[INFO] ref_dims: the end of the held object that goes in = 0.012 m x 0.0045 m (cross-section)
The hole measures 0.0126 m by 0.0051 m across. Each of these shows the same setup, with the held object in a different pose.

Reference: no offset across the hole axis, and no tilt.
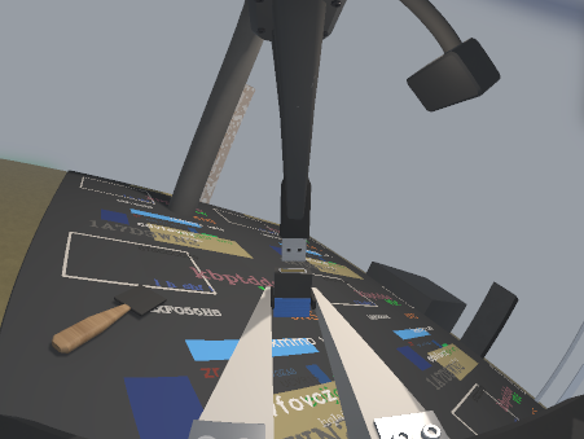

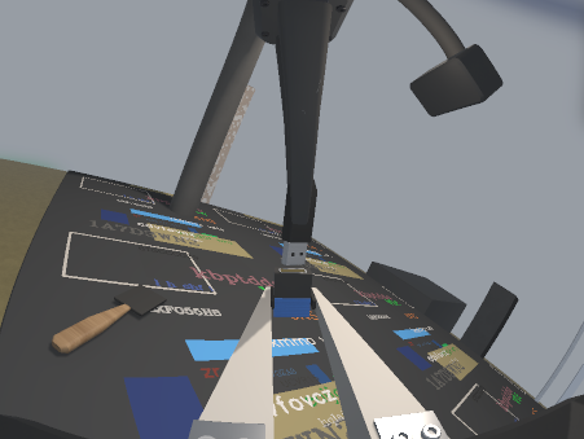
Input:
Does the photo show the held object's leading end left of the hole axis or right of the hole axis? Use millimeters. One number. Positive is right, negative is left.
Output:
0
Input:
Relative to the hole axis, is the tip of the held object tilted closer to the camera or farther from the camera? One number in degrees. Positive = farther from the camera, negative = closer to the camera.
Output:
-2
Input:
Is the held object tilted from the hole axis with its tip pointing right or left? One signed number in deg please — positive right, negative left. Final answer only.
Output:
-5
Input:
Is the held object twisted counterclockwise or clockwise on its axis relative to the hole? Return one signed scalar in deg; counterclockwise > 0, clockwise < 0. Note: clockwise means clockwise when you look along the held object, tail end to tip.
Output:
32

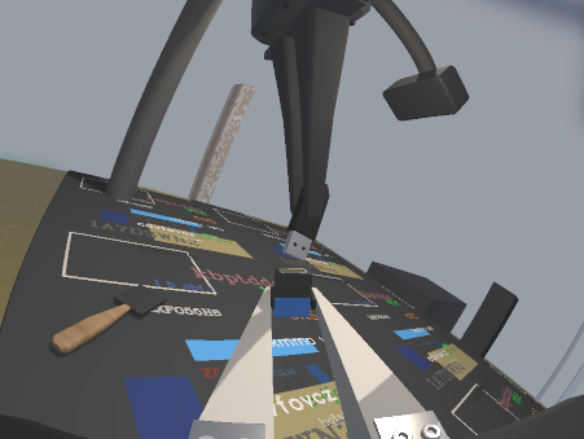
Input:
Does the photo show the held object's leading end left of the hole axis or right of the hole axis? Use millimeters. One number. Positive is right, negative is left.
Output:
0
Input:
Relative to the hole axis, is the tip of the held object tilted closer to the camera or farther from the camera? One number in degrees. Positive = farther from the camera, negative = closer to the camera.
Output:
-27
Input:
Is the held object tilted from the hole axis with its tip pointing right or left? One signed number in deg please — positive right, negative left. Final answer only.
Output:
-17
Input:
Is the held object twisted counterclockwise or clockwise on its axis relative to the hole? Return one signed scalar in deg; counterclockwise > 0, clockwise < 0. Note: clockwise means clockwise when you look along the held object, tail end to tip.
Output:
22

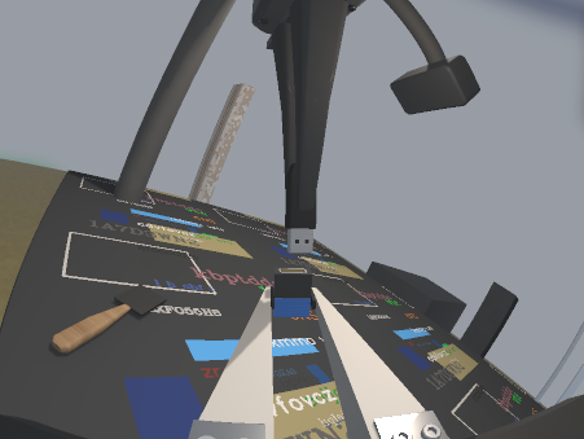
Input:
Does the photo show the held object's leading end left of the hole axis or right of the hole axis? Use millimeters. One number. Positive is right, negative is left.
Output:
3
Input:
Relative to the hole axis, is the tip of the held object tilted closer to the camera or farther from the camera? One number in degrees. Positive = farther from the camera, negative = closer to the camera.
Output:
-10
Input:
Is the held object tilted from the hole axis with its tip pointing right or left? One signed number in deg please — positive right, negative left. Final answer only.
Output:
1
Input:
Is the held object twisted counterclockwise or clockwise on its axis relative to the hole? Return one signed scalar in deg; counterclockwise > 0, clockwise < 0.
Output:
15

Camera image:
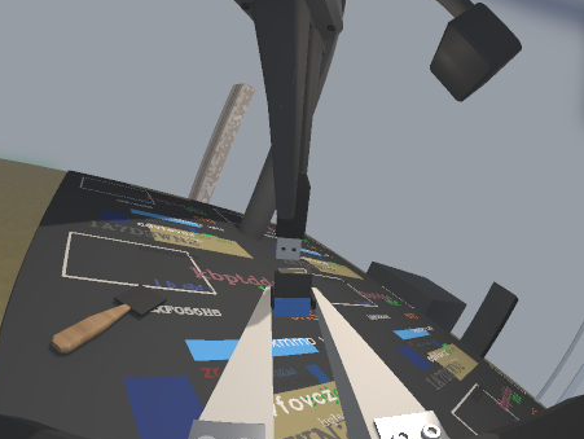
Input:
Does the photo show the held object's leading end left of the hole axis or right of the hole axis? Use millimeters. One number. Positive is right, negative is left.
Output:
-3
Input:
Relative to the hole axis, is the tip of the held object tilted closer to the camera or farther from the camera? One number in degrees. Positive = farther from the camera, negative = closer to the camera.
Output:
6
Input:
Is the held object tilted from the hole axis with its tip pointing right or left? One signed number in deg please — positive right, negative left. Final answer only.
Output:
-4
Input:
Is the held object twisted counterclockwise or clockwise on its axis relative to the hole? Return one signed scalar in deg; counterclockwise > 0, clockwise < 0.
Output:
1

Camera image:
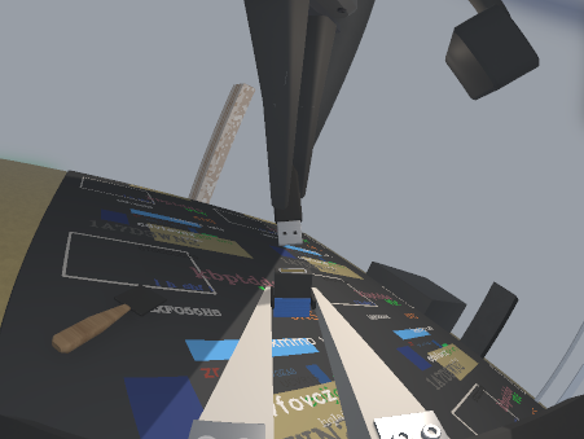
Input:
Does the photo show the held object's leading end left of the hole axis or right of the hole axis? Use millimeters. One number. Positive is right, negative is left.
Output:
-2
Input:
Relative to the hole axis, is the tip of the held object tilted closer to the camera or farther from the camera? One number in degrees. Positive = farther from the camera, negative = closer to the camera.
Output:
-21
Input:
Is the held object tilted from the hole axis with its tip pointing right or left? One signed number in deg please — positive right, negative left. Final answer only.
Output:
7
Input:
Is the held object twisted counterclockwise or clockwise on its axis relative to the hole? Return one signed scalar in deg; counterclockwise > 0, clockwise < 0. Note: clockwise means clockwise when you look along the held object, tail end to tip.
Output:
-3
